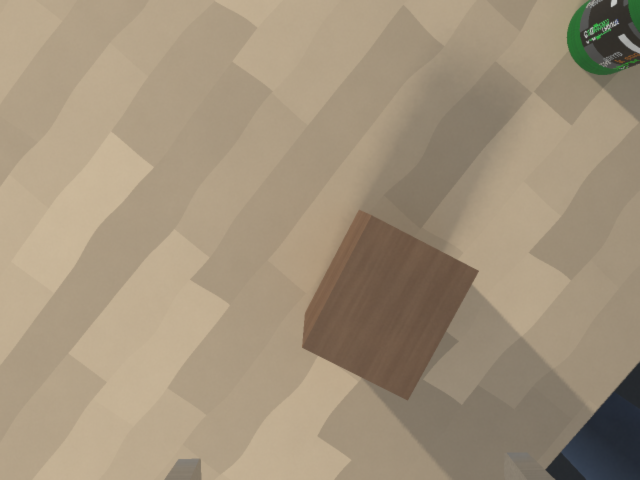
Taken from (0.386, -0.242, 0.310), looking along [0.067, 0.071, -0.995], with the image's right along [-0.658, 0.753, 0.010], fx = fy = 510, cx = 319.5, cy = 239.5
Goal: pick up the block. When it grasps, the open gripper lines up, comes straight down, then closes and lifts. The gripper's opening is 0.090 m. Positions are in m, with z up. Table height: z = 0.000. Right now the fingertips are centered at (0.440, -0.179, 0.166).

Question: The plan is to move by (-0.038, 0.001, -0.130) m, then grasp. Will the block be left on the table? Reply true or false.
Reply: false
